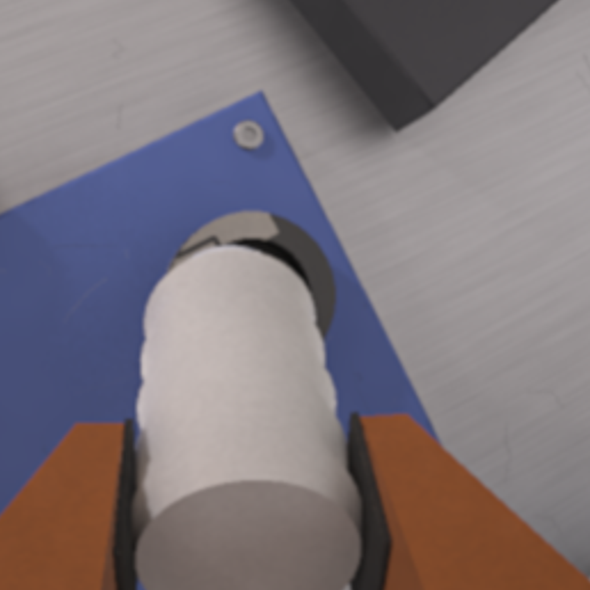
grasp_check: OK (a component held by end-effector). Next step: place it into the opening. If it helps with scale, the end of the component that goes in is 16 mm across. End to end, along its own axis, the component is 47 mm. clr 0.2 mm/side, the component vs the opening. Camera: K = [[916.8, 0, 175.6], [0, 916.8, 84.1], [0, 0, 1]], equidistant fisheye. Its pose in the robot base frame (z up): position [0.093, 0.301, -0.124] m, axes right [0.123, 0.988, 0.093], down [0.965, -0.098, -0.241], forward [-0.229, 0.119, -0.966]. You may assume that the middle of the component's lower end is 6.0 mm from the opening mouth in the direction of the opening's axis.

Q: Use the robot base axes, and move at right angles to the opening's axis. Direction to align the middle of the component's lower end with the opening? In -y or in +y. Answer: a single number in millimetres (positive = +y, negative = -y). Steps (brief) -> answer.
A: Move right ≈ 4.4 mm, along [0.12, 0.99, 0.00]
Move down in the image ≈ -0.3 mm, along [0.99, -0.12, 0.00]
y: 4.4 × 0.99 + -0.3 × -0.12 = 4.4 mm
So: 4.4
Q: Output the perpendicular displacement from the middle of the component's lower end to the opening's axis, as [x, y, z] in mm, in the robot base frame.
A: [0.3, 4.4, 0.0]
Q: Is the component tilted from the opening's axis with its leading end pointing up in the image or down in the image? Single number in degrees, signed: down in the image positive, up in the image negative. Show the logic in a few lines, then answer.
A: Leading end at (227, 298)
30 mm back along its center line: (239, 441)
If it were straight, that would be at (273, 294)
The difference has a component of 149.7 px down in the image
At about 9.88 px/mm, that's 149.7 / 9.88 = 15.2 mm
Its rear end leans asin(15.2 / 30) = 30° that way, so its leading end points up in the image
So: -30
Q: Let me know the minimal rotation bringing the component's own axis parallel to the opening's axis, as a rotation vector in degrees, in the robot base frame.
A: [-9, -29, 0]
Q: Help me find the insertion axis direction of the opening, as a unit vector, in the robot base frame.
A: [0.00, 0.00, -1.00]
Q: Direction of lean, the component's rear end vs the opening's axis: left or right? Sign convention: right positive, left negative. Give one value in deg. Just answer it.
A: -5
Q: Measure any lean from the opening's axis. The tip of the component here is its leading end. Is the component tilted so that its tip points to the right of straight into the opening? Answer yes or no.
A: yes
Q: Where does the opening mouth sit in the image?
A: (253, 296)
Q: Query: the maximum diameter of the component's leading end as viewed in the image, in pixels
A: 117 px
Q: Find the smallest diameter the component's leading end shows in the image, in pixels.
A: 100 px
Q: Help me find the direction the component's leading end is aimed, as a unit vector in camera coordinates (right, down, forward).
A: [0.01, -0.28, 0.96]
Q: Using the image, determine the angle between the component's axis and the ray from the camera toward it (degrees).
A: 30 degrees
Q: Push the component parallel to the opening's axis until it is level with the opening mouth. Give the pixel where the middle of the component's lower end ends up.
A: (221, 298)
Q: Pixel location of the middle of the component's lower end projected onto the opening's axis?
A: (261, 295)
